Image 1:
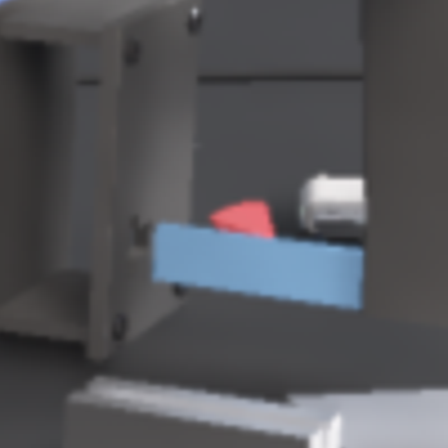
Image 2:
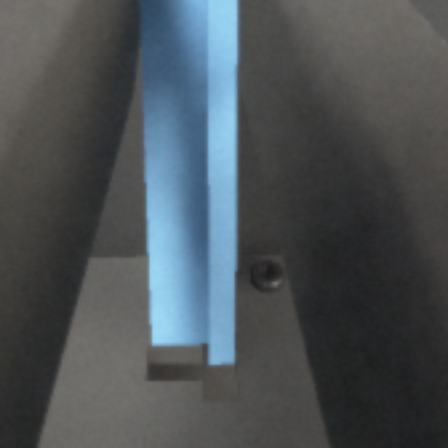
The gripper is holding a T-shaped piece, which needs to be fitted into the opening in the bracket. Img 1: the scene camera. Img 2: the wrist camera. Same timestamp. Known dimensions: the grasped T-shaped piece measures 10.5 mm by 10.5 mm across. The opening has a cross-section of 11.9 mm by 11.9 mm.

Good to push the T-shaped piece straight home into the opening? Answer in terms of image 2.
Yes. It's lined up and straight, so guide it straight in.
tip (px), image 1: [162, 246]
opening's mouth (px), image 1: [139, 241]
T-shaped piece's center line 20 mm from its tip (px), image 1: [261, 260]
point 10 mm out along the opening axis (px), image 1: [188, 248]
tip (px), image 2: [192, 332]
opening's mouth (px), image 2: [191, 361]
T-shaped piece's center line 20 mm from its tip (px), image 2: [191, 206]
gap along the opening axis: 4.8 mm
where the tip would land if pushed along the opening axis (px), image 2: [193, 360]
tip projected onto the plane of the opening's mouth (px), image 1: [139, 243]
